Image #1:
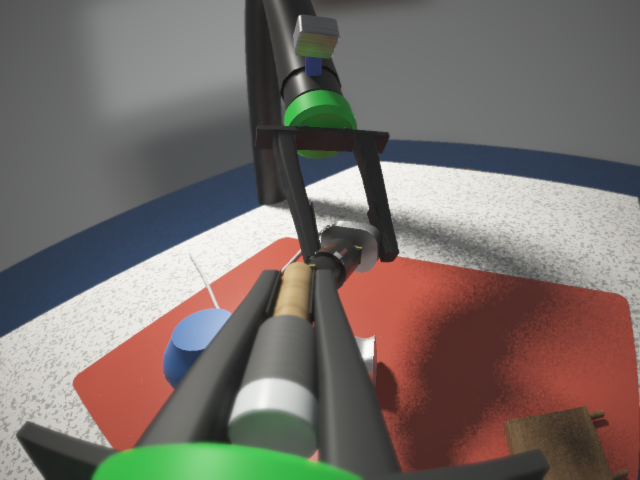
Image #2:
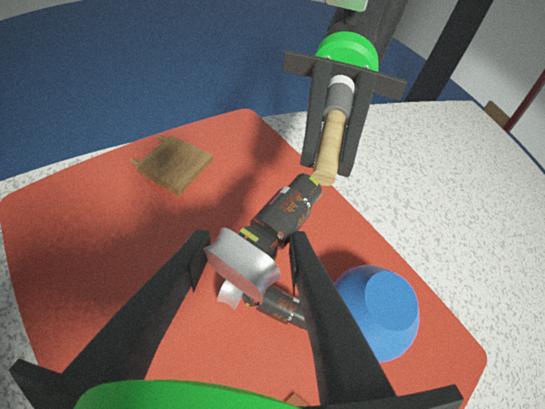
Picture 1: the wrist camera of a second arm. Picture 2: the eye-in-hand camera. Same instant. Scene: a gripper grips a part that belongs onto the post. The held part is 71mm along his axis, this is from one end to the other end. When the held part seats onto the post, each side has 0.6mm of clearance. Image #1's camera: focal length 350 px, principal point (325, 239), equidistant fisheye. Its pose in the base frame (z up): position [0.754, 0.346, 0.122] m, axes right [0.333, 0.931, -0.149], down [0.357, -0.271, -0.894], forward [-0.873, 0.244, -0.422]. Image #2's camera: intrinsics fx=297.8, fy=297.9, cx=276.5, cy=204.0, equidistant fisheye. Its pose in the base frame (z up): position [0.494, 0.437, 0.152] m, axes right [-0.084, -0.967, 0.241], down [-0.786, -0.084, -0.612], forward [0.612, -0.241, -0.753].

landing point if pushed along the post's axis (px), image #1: (313, 286)
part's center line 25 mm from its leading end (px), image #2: (285, 213)
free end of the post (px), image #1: (298, 275)

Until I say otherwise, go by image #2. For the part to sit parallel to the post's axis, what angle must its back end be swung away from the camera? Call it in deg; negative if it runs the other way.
1
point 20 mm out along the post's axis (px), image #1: (301, 261)
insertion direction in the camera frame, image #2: [0.25, -0.81, 0.54]
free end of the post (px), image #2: (323, 178)
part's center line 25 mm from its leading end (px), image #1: (331, 266)
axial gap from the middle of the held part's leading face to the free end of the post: 0.34 cm
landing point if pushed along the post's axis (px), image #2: (310, 180)
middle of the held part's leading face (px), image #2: (309, 185)
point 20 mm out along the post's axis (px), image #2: (317, 205)

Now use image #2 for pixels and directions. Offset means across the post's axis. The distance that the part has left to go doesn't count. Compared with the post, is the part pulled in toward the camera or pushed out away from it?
Pushed out

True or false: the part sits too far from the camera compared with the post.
True

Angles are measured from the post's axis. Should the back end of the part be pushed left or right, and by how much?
Right, 21°

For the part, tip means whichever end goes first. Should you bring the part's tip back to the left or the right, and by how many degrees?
The left, 21°
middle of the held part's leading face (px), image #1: (313, 283)
